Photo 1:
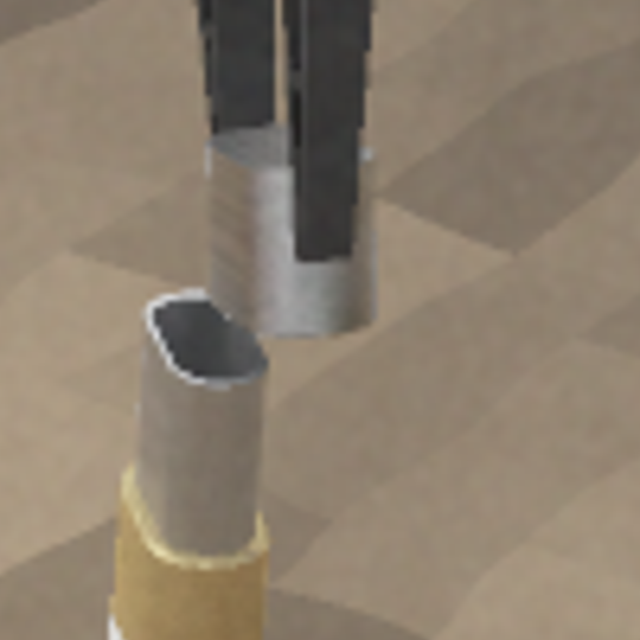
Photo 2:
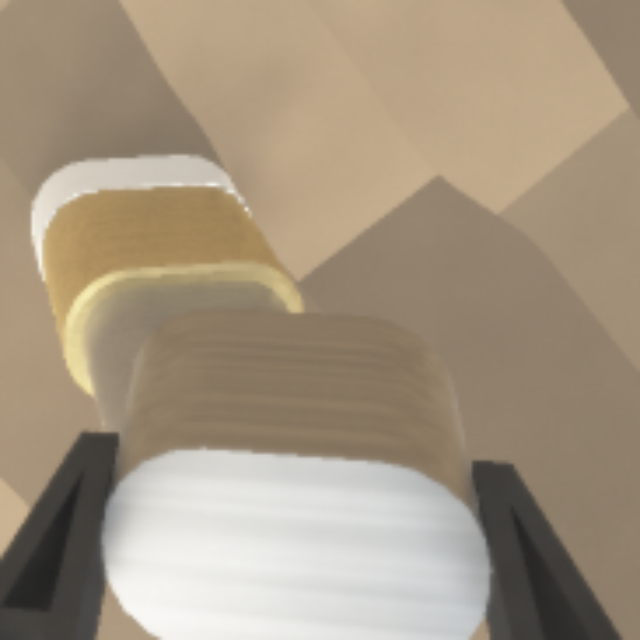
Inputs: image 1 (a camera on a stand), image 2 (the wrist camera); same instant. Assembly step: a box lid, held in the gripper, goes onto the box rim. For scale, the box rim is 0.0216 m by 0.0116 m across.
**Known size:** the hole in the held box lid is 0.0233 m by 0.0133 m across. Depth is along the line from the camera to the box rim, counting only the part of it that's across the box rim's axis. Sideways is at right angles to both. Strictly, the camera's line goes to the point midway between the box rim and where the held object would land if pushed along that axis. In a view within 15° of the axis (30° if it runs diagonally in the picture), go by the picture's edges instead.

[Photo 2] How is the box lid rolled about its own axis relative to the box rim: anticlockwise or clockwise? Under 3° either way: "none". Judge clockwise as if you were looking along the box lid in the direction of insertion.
none

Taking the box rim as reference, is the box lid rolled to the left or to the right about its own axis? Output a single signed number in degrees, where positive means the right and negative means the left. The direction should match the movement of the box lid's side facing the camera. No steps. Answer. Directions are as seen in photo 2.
-1

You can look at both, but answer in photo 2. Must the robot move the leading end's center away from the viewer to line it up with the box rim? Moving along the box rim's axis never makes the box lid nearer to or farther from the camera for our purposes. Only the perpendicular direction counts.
yes

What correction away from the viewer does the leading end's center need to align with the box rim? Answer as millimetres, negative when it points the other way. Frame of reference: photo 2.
7.7

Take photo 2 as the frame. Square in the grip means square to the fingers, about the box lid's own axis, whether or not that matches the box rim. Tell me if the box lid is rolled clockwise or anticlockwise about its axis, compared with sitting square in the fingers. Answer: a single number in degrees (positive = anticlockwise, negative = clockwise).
0

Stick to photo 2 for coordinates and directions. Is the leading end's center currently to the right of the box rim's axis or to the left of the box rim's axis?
right

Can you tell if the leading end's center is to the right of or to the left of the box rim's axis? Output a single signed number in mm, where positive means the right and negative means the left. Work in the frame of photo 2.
6.0
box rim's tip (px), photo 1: x=206, y=338
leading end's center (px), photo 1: x=292, y=312
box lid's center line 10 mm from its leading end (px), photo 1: x=290, y=228
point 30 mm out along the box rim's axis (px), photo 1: x=221, y=109
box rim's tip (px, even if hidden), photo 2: x=248, y=478
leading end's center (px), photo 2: x=290, y=399
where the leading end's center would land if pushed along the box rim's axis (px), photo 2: x=276, y=374
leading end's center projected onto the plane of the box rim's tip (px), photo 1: x=290, y=340

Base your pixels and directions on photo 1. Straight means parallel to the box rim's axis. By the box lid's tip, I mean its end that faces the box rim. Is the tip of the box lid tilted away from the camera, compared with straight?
No

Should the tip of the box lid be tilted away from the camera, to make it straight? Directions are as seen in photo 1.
Yes
